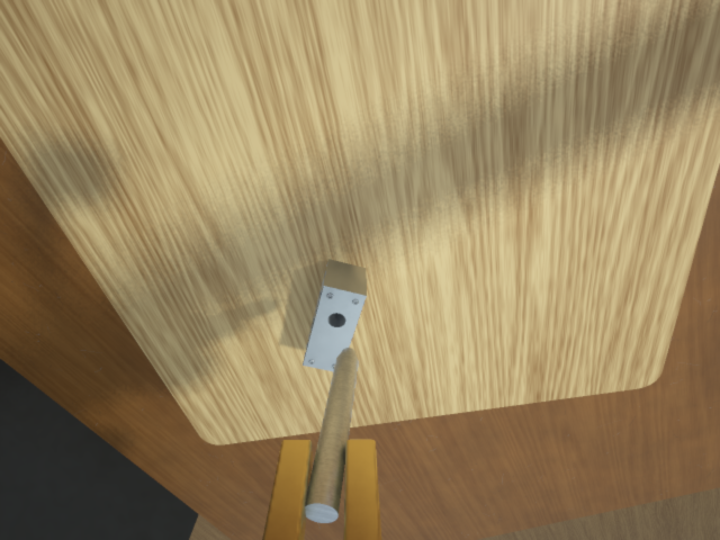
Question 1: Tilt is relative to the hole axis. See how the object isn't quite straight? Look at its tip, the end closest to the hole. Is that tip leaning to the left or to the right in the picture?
Right
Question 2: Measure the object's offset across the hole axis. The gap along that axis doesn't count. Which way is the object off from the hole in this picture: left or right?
right
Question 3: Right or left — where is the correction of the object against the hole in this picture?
Left
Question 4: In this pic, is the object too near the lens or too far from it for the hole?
Too near
